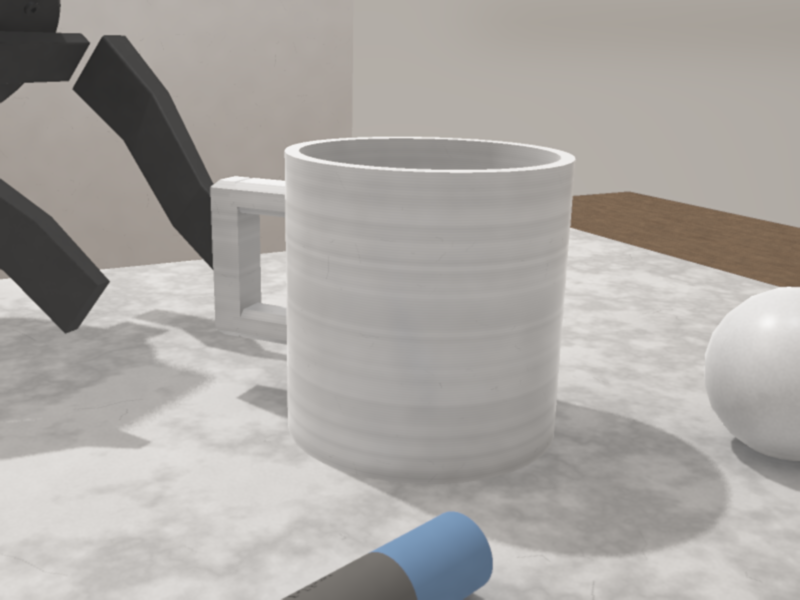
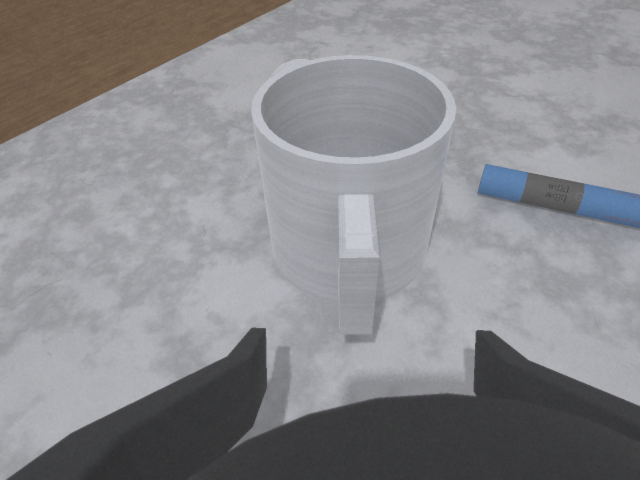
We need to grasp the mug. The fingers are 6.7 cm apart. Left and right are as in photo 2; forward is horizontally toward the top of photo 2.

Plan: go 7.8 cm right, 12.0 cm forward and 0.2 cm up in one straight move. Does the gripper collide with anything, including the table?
Yes.
